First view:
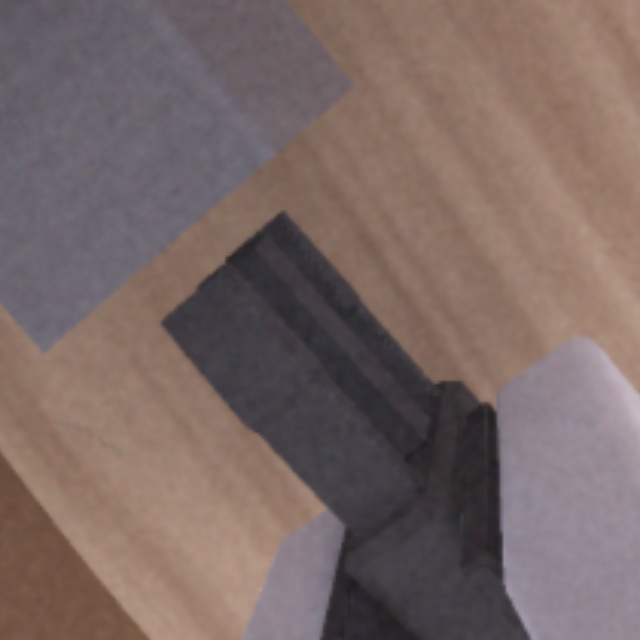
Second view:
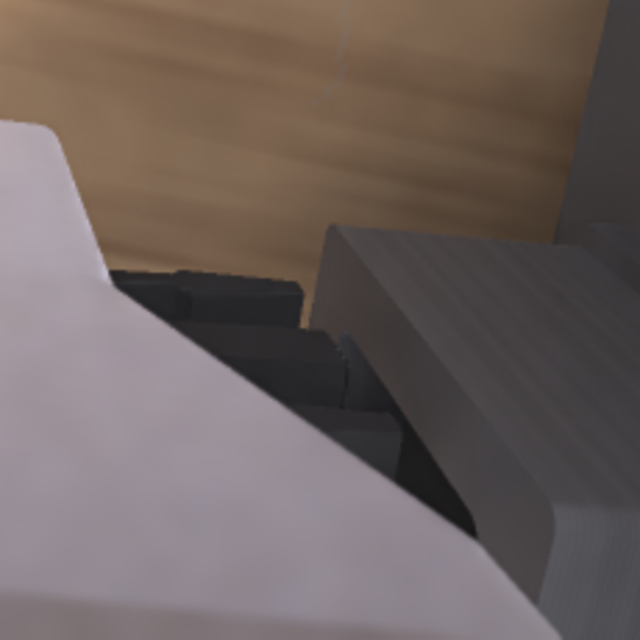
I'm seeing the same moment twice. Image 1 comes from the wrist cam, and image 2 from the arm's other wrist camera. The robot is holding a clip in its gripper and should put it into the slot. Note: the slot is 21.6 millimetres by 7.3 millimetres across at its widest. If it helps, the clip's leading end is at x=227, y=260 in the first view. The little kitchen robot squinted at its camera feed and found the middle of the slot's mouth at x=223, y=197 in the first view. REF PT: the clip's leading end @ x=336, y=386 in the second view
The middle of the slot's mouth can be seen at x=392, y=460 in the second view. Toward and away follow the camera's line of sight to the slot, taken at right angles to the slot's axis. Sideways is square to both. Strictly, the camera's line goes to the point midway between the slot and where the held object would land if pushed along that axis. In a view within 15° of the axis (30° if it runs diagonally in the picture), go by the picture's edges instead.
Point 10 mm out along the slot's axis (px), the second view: x=246, y=448
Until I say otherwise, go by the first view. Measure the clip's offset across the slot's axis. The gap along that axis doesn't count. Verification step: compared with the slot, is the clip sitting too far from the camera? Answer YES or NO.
YES
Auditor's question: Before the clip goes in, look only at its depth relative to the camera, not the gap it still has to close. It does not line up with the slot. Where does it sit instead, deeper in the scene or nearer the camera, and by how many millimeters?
Deeper in the scene, 3.4 mm
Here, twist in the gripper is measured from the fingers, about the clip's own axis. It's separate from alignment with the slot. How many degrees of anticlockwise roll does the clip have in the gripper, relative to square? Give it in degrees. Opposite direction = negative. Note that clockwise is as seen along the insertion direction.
0
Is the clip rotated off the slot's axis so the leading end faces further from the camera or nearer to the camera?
Further
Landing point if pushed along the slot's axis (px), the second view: x=388, y=390
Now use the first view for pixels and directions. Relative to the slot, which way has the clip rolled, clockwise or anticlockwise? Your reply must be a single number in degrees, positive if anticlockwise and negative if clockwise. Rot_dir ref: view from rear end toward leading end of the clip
1
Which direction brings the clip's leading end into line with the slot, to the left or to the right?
Right
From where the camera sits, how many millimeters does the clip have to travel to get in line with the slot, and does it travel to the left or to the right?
2.7 mm, to the right
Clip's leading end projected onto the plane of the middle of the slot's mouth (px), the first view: x=194, y=221
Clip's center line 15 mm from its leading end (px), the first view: x=363, y=415
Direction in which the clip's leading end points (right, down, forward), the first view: [-0.63, -0.77, -0.11]
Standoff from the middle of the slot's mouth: 3.7 mm
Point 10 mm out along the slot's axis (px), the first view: x=317, y=307
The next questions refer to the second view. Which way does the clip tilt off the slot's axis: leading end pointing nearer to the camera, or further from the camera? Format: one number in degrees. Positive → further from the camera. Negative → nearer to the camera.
1
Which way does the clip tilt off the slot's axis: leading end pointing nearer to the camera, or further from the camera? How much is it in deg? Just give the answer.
Further, 1°
